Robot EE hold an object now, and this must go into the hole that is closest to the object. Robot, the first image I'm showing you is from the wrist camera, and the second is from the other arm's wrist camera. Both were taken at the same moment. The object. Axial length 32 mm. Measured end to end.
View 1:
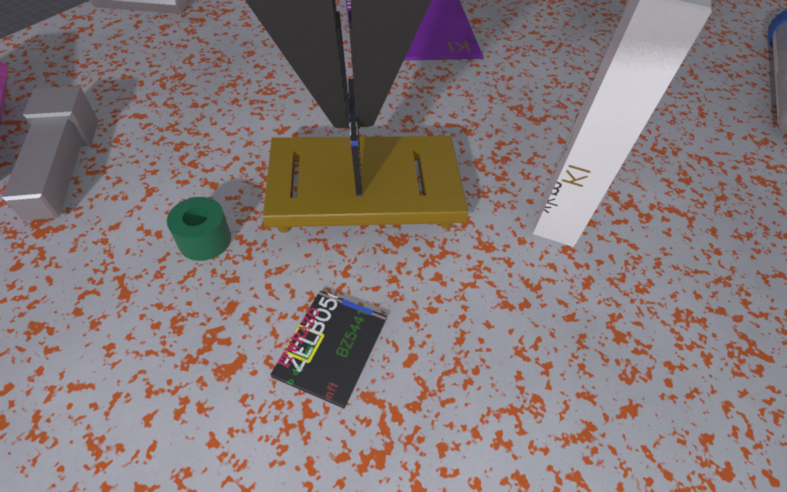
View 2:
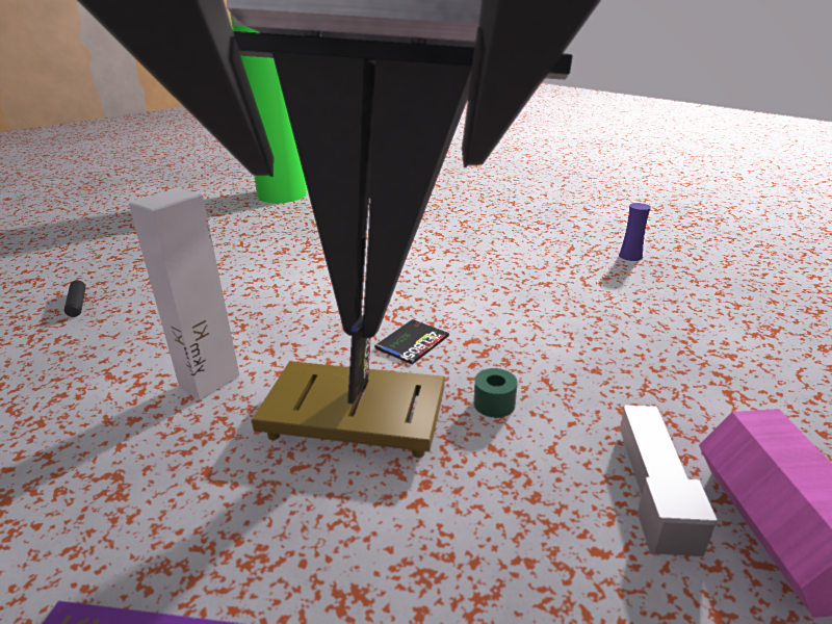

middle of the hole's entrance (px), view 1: (357, 172)
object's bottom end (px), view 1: (357, 166)
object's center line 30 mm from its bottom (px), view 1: (352, 113)
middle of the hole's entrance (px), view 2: (358, 397)
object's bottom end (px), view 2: (358, 391)
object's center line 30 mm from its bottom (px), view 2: (362, 322)
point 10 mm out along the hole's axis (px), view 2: (357, 377)
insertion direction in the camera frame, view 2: [0.01, 0.86, 0.50]
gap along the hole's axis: 3.0 mm
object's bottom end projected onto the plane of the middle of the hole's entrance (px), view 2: (358, 397)
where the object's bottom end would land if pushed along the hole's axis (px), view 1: (357, 172)
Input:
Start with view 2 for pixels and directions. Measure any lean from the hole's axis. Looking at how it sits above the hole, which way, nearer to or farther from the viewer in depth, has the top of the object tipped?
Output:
Away from the viewer
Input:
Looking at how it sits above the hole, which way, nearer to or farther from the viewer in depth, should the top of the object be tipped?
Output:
Toward the viewer
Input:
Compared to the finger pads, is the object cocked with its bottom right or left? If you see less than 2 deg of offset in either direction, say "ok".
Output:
ok
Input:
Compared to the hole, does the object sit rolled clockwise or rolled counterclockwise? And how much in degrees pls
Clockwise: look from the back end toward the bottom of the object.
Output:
0 deg
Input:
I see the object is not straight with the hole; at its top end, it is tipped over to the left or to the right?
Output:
It is tipped to the right.
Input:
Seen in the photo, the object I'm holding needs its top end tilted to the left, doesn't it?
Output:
Yes
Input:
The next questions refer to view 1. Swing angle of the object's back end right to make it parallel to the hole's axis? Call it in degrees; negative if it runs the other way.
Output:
3
